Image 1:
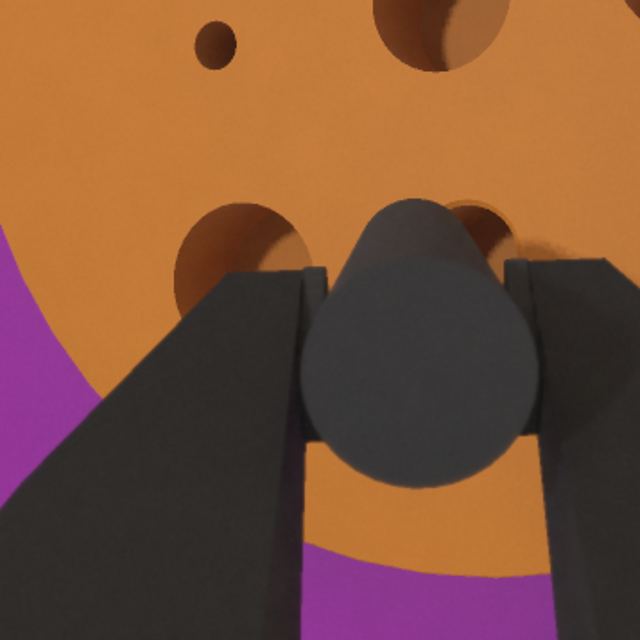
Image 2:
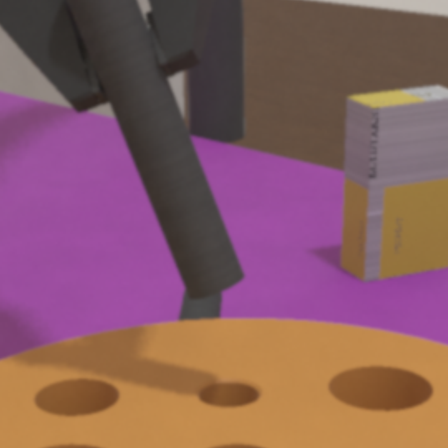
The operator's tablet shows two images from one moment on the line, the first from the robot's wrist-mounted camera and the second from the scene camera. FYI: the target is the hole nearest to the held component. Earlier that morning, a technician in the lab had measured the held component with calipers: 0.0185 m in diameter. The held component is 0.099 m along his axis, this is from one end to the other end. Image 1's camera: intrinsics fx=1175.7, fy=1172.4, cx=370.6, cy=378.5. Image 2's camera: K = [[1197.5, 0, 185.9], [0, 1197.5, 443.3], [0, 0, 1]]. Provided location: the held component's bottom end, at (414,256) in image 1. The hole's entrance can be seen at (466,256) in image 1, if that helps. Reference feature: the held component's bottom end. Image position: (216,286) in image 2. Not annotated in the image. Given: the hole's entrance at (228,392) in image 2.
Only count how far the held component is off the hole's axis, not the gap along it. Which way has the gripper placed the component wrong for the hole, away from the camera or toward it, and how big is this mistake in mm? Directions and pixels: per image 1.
Toward the camera, 3 mm.

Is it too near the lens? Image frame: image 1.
Yes

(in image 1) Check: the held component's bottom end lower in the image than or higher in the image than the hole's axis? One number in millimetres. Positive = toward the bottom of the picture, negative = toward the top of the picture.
0

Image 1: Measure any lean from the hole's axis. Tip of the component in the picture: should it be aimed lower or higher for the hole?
lower

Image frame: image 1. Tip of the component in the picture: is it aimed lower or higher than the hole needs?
higher

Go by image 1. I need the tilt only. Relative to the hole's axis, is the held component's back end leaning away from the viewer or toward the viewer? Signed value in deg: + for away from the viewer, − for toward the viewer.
-21

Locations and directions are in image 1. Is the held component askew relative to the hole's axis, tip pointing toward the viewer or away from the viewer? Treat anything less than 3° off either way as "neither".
Away
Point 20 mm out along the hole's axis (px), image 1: (429,257)
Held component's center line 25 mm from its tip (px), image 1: (415,273)
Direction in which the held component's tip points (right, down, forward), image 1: [0.03, -0.20, 0.98]
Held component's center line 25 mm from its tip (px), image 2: (186,210)
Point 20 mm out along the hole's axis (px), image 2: (228,334)
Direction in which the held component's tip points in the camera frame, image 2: [0.37, 0.87, 0.33]
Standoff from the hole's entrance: 36 mm
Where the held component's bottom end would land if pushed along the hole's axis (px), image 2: (218,392)
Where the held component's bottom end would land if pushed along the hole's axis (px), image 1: (483,255)
